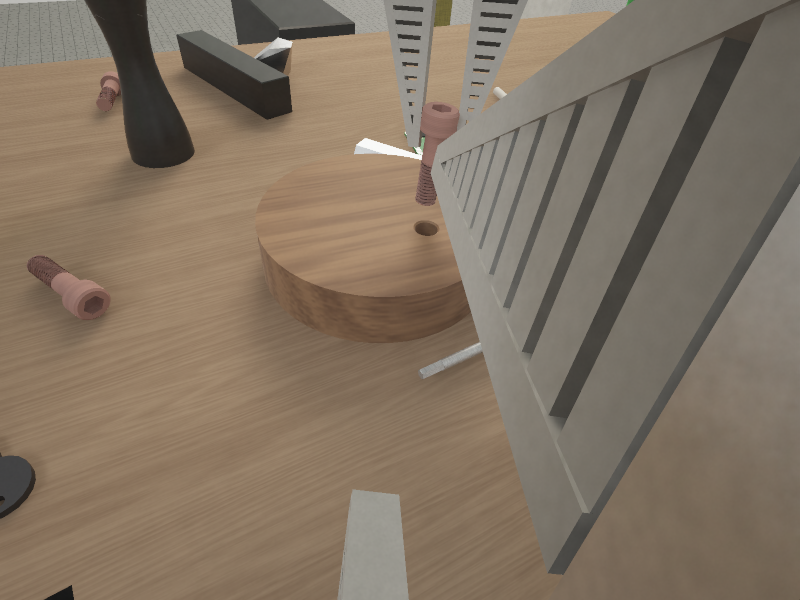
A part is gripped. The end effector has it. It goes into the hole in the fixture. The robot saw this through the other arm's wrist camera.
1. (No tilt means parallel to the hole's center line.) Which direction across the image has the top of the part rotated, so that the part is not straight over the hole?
Right
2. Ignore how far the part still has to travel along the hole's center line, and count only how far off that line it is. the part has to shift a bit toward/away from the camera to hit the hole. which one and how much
toward, 8.5 mm
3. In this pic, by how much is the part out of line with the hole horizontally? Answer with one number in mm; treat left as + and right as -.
+2.1 mm
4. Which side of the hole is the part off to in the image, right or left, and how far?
Left, 2.1 mm
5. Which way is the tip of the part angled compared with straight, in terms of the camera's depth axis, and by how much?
Toward the camera, 2°
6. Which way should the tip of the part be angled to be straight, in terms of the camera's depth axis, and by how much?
Away from the camera, 2°
